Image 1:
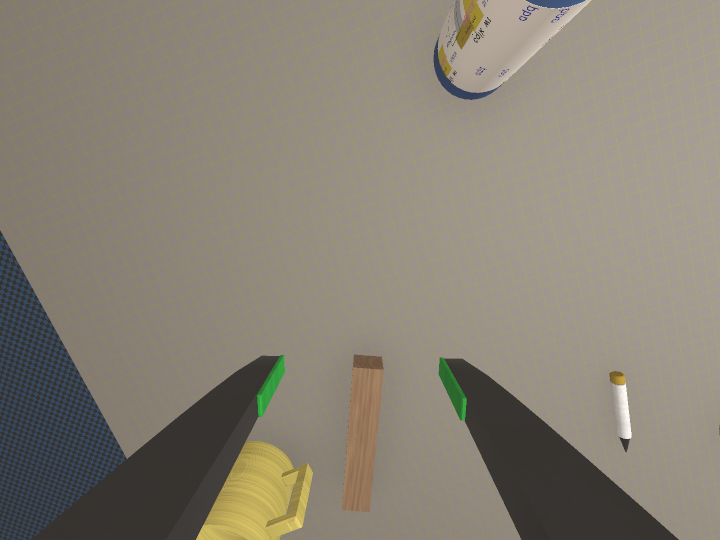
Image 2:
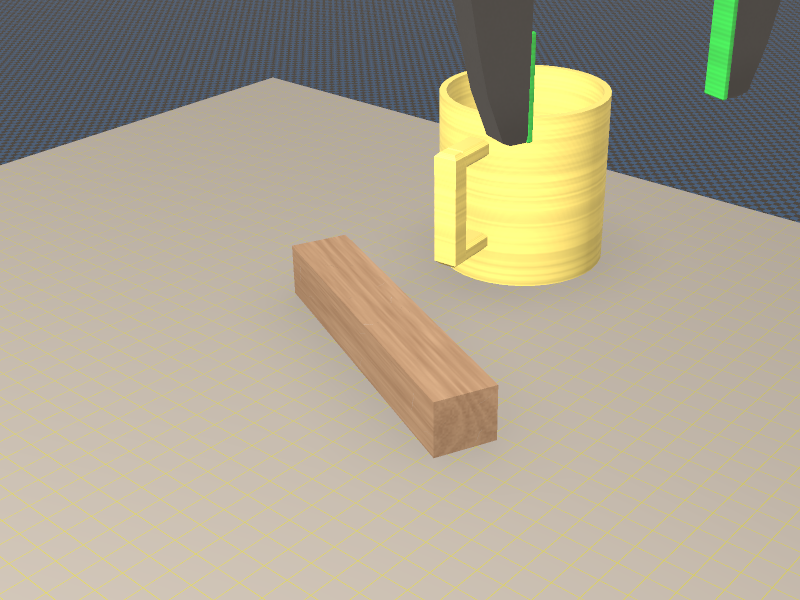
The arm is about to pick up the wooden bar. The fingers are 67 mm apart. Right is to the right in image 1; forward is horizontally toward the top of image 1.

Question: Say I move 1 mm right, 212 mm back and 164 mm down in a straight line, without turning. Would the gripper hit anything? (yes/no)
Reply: yes
